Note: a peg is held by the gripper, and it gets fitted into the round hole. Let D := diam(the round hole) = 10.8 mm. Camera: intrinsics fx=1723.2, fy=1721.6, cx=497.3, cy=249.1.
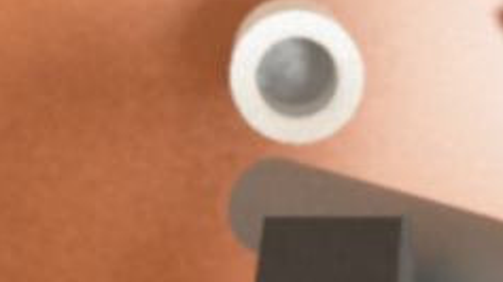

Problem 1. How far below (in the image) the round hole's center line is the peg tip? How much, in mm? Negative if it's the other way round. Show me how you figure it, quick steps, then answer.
Tip at (275, 207), round hole at (297, 77)
Gap along the axis ≈ 51.1 mm
Pushed straight in, it lands at (271, 139)
Its miss has a component of 61.2 px toward the bottom of the picture
Scale that way ≈ 7.66 px/mm
Offset = 61.2 / 7.66 = 8.0 mm
Final answer: 8.0
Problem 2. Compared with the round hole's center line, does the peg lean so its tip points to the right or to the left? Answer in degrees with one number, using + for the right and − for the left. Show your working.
Tip at (275, 207)
30 mm back along its center line: (416, 256)
If it were straight, that would be at (278, 269)
The difference has a component of 138.9 px to the right
At about 11.7 px/mm, that's 138.9 / 11.7 = 11.9 mm
Its back end leans asin(11.9 / 30) = 23° that way, so its tip points to the left
Final answer: -23
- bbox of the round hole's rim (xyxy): [255, 36, 339, 119]
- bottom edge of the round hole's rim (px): (298, 119)
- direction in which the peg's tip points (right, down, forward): [-0.52, -0.16, 0.84]
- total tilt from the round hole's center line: 23°
